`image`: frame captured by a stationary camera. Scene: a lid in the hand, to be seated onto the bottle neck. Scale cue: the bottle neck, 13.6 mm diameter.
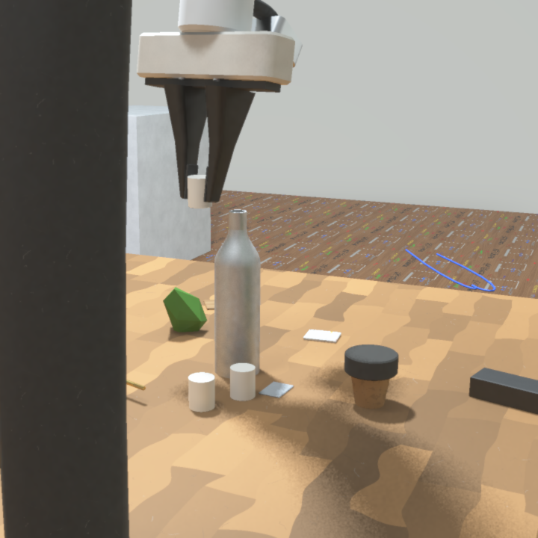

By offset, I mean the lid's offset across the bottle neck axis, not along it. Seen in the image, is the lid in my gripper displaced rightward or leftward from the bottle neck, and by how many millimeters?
Leftward, 28.3 mm

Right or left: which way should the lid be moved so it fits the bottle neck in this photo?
right

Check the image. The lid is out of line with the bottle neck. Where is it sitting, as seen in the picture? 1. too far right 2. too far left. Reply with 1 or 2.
2
